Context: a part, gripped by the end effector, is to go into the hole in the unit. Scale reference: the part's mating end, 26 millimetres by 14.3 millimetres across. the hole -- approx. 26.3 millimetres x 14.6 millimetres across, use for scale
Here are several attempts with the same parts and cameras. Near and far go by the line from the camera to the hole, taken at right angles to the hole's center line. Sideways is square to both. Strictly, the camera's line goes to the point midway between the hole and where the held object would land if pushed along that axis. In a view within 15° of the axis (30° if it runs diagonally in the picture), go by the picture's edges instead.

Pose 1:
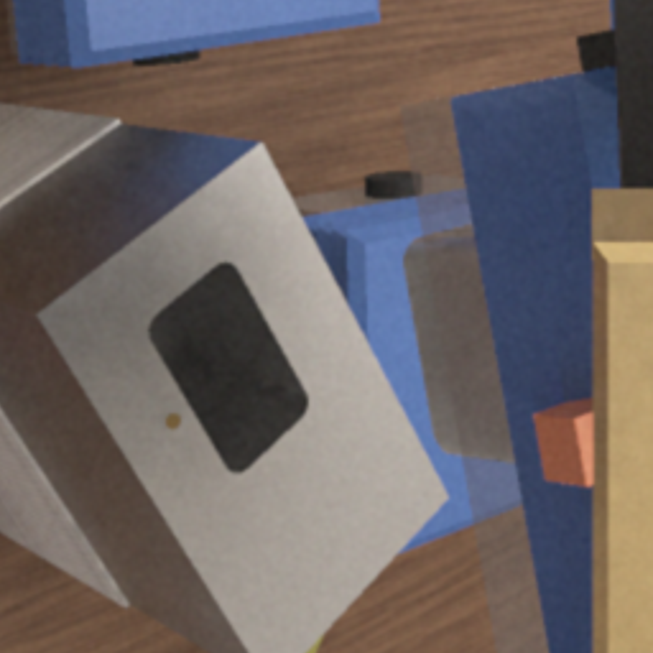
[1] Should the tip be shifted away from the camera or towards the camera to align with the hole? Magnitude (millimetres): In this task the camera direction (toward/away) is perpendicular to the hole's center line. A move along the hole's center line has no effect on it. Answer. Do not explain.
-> 8.8 mm towards
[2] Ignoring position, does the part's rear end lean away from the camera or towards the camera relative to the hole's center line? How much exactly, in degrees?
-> 8° towards
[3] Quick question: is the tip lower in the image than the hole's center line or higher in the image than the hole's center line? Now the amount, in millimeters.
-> 11.9 mm higher

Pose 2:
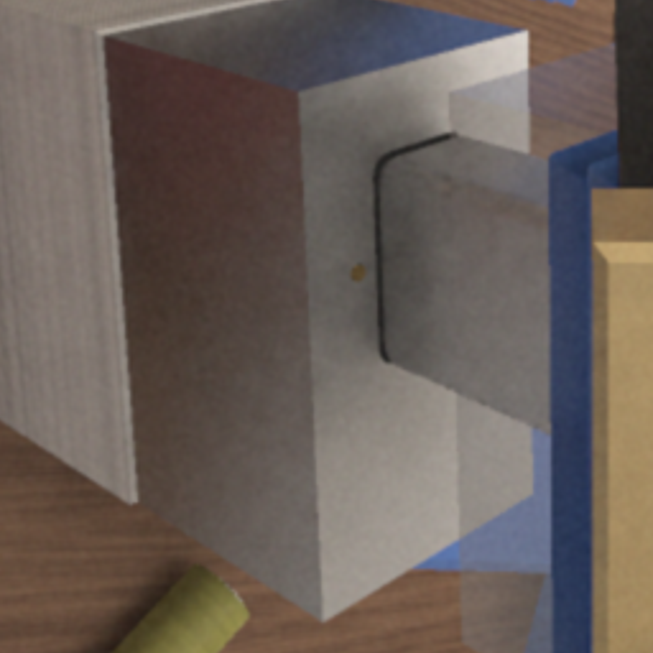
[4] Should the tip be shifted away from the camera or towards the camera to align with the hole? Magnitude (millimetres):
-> 0.0 mm
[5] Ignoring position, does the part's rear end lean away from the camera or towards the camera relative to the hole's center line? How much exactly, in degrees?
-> 0°
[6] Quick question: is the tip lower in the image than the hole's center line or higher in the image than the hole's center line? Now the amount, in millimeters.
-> 0.0 mm

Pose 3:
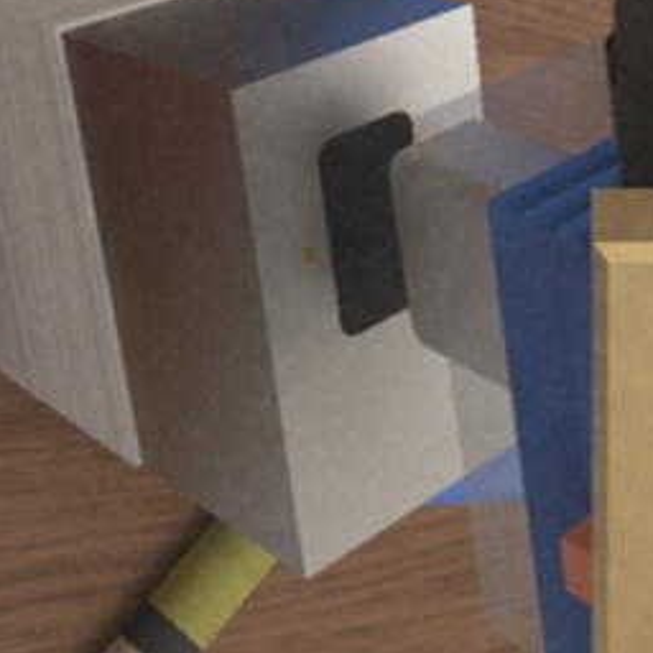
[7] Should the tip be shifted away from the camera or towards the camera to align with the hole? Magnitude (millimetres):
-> 3.2 mm towards
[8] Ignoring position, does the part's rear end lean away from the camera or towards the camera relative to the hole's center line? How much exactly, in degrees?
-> 2° towards
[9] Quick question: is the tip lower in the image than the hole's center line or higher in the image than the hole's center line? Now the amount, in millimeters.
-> 2.3 mm higher

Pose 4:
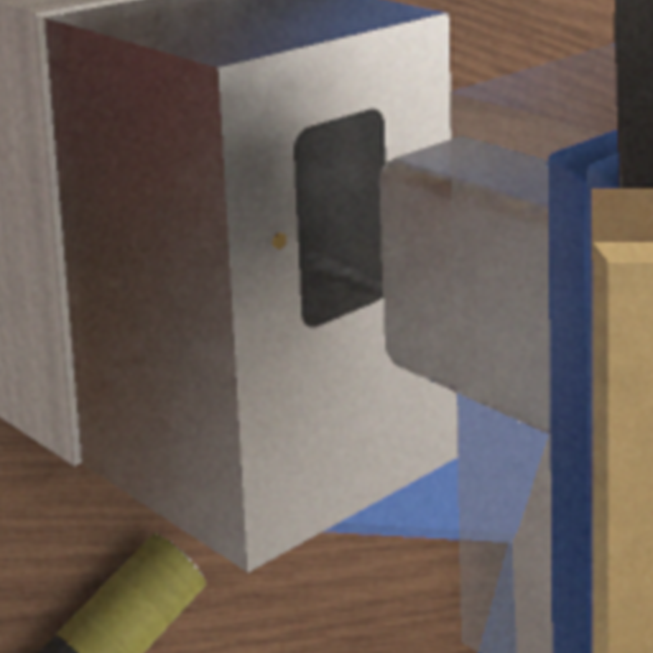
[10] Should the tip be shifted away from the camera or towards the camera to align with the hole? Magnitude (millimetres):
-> 0.0 mm
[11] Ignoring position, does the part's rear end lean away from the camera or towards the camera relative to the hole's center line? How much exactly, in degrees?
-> 0°
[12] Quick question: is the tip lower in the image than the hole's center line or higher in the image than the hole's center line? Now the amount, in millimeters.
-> 0.0 mm

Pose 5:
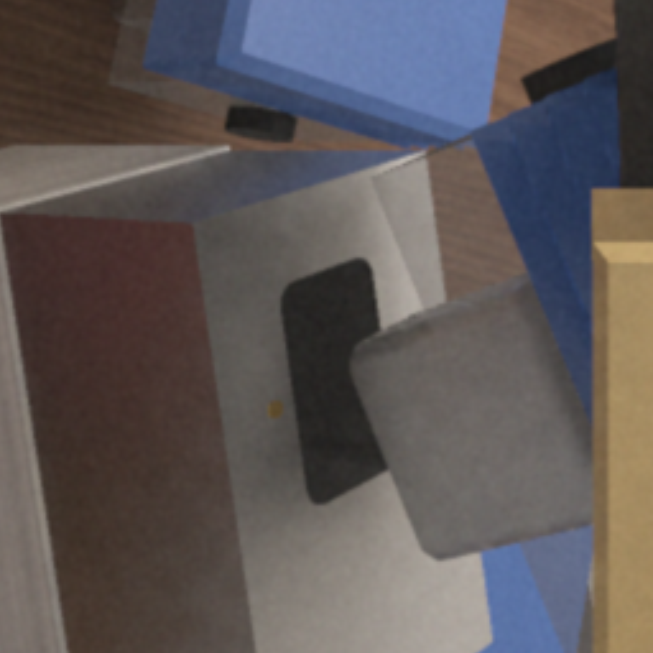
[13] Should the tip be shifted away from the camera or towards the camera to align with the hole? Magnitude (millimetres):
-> 6.9 mm towards
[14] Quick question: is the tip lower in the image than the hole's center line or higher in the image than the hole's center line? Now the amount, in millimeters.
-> 4.8 mm lower

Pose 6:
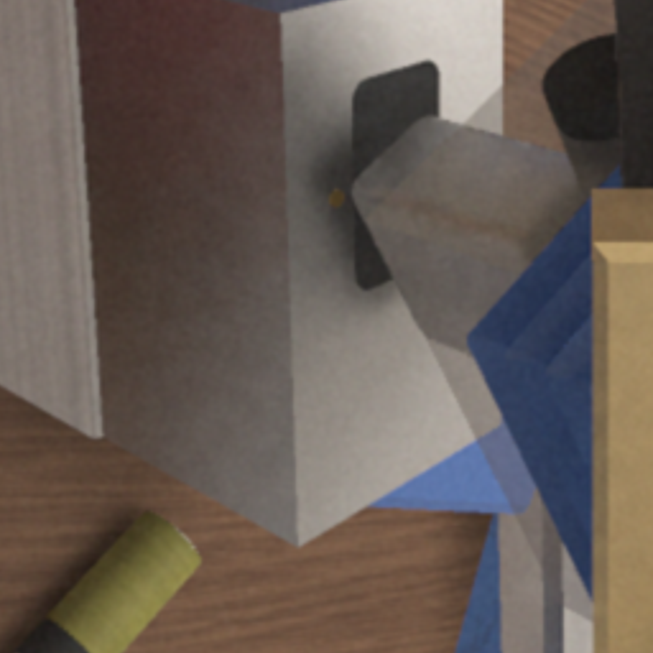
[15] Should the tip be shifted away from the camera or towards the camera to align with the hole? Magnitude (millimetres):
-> 2.8 mm towards
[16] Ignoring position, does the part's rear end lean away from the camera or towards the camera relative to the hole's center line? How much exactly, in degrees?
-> 3° towards
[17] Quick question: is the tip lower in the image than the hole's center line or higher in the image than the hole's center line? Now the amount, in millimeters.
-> 4.9 mm lower
